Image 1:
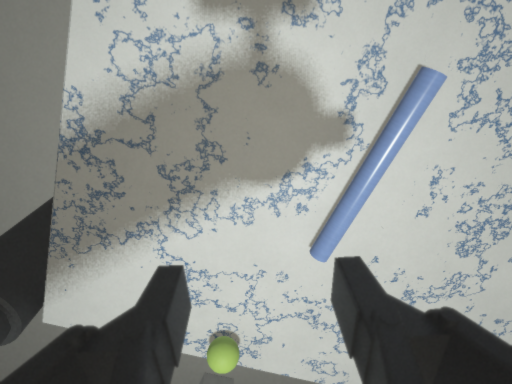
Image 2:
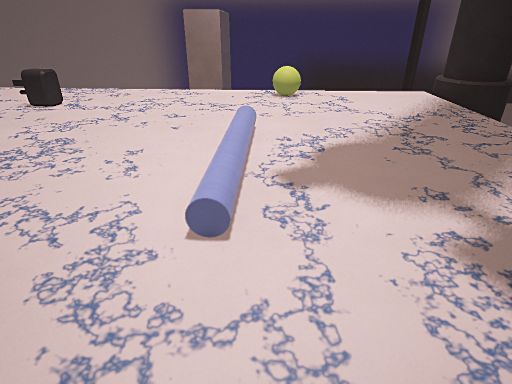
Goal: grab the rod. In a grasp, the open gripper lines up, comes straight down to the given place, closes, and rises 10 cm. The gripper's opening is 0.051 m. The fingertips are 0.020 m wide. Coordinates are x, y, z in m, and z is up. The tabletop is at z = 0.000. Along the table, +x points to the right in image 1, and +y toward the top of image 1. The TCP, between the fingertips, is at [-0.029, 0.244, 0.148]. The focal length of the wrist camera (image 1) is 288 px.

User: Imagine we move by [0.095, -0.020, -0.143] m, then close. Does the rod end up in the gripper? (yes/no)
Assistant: yes

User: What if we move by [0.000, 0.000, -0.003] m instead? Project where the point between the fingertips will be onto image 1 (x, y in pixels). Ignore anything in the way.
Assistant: [259, 277]

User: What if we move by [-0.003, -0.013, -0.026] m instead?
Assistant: [250, 263]

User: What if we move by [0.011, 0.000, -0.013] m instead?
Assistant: [286, 257]

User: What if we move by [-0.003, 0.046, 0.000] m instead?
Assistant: [250, 161]
